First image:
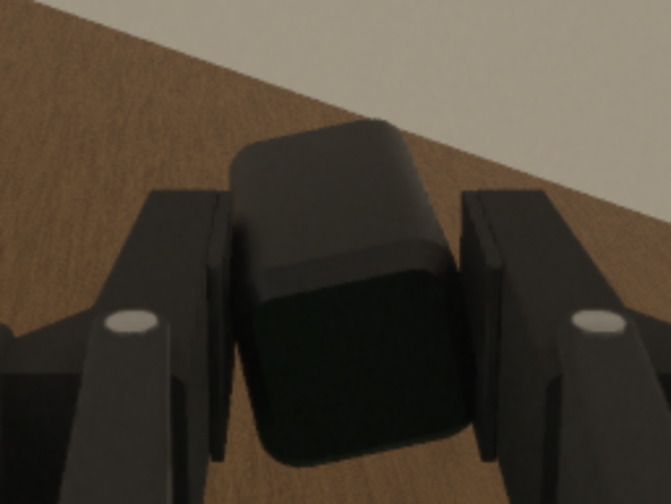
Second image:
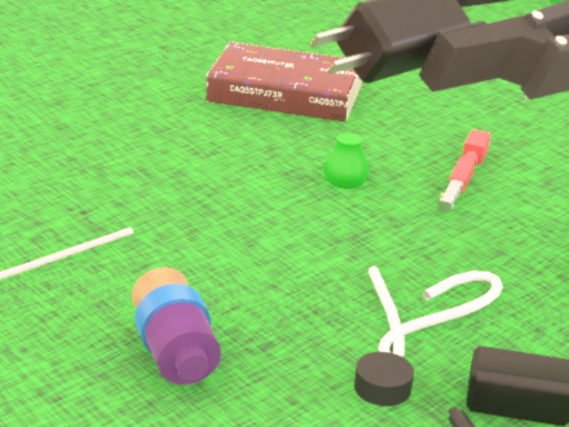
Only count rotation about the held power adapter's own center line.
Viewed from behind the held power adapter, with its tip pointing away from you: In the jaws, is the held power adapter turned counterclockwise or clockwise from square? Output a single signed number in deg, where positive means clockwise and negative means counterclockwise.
-11
